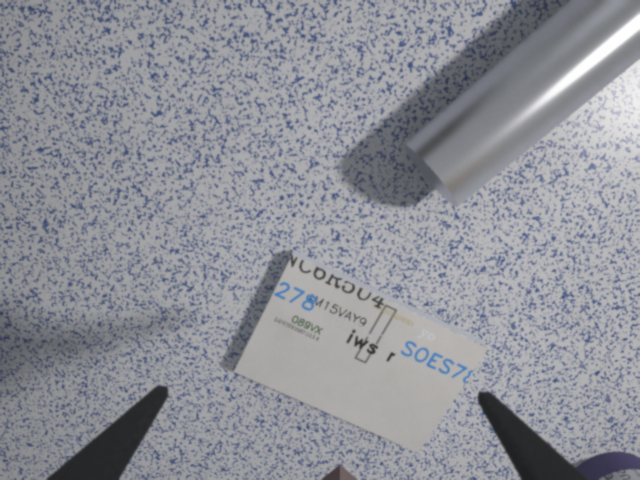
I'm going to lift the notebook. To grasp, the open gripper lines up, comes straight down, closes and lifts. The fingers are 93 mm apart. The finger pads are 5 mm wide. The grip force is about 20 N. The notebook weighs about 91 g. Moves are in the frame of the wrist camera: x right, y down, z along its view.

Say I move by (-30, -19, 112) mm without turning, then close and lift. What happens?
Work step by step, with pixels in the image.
Open fingertips: (188, 285) and (350, 288)
Their height above the table: 8 mm
Way in: a finger hits the notebook at (352, 286).
Answer: A finger hits the notebook on the way in.
